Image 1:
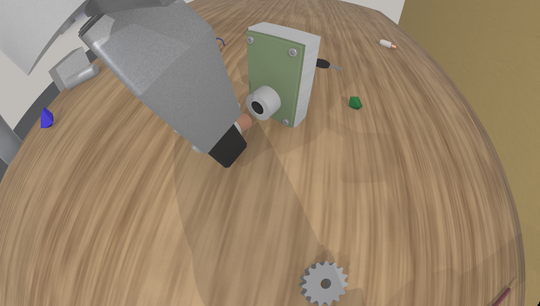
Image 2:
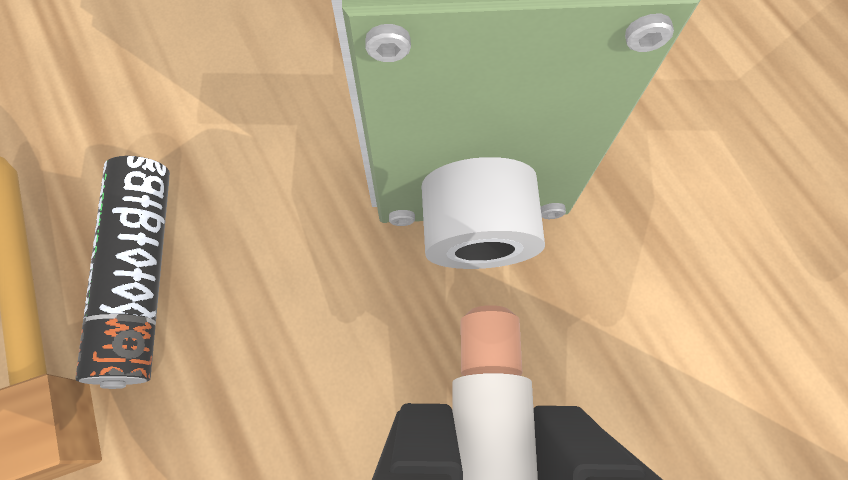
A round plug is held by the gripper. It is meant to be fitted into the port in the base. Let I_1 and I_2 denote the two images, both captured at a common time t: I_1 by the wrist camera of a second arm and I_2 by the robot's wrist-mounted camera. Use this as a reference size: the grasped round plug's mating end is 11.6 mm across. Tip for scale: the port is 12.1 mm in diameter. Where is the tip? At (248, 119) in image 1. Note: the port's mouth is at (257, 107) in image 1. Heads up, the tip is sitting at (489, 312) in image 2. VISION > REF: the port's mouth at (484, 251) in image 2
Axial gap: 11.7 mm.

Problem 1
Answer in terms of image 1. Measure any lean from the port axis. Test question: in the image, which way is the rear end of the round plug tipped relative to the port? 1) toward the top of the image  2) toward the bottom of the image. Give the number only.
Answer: 1
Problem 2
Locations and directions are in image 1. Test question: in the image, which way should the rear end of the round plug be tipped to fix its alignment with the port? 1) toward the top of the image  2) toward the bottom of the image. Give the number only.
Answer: 2
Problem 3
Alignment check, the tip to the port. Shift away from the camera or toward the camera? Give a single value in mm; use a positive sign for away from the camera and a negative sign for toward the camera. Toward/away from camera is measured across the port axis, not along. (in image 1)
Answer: -2.3
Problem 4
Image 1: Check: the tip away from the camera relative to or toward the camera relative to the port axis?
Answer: away
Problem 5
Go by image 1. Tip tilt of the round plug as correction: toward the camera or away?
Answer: As correction, the tip should be tilted 2.6° toward the camera.
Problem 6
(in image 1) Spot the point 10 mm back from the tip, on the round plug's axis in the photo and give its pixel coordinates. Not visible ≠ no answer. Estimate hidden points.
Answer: (238, 125)
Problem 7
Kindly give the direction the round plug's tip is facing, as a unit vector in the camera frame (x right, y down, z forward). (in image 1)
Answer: [0.65, -0.54, 0.54]
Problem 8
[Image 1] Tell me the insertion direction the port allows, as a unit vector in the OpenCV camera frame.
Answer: [0.60, -0.64, 0.48]
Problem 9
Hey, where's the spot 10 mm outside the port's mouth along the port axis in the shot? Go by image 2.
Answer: (489, 300)
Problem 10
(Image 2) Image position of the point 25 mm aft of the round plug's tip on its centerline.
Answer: (493, 443)
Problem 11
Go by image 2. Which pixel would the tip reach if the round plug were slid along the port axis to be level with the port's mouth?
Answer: (484, 256)
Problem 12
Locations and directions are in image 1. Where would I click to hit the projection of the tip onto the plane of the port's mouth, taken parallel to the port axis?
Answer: (257, 110)
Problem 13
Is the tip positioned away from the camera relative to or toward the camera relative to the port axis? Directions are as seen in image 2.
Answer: away
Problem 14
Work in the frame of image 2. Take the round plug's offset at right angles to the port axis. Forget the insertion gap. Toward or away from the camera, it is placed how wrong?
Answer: Too far away from the camera
